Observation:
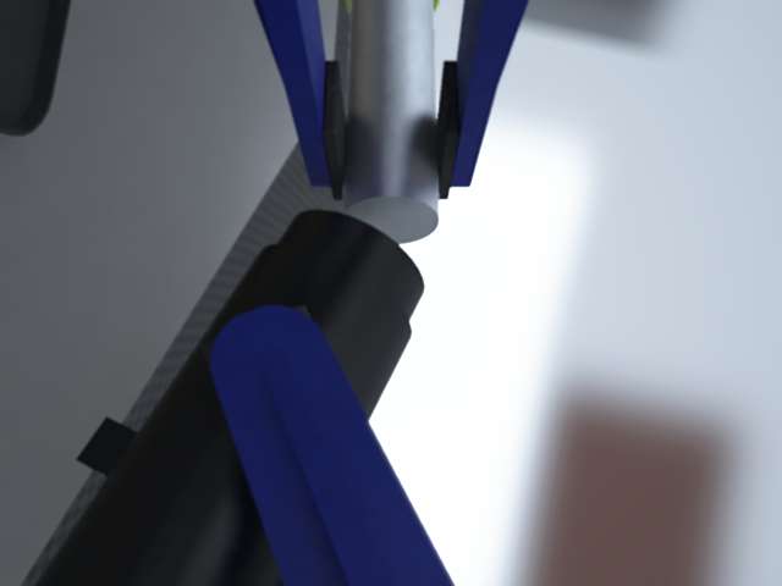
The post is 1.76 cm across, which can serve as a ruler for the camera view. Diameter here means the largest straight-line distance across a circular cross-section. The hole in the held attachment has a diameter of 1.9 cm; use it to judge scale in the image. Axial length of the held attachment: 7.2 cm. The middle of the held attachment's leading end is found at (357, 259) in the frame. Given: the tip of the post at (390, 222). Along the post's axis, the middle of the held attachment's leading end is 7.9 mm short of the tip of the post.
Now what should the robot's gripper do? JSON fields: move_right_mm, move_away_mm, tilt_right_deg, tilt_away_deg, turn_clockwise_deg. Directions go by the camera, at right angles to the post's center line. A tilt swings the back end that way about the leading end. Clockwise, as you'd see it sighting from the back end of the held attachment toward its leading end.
{"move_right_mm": 5.7, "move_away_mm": 0.6, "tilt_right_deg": 25, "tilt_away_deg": 4, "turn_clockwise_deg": 0}
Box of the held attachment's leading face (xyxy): [292, 207, 426, 304]
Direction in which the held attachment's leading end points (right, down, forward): [0.43, -0.79, 0.43]
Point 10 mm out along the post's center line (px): (390, 272)
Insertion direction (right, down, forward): [0.00, -0.92, 0.40]
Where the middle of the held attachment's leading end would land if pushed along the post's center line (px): (358, 220)
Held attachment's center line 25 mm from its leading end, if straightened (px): (353, 401)
